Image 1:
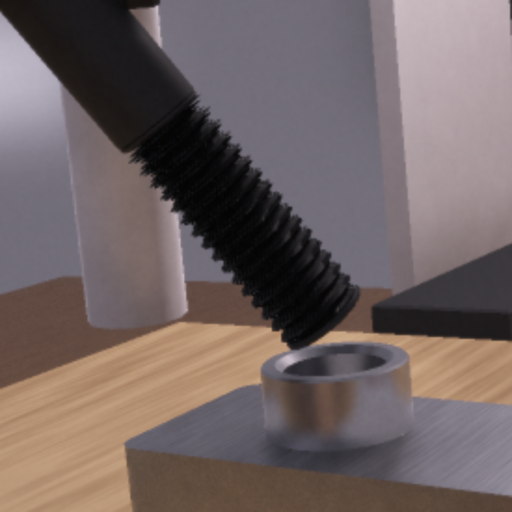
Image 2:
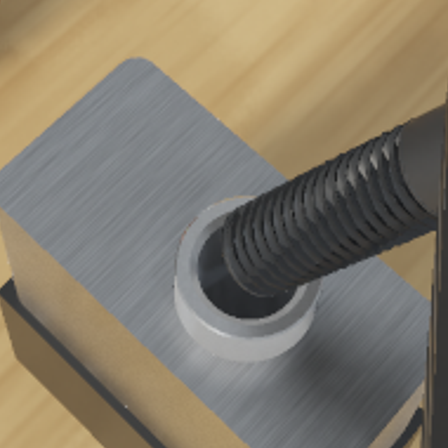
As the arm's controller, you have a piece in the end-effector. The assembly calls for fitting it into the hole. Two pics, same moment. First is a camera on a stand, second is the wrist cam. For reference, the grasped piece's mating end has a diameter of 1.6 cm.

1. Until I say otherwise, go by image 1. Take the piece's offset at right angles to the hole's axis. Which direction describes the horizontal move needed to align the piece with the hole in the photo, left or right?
Right
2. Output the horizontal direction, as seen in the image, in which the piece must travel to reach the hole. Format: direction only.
right
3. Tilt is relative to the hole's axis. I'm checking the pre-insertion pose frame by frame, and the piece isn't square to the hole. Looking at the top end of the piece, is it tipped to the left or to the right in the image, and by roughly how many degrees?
To the left, about 33.7°
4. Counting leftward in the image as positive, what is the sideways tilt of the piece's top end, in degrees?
33.7°
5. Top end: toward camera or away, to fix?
away
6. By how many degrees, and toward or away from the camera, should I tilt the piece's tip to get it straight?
5.2 degrees, toward the camera.
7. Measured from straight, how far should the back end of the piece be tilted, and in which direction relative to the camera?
5.2°, away from the camera
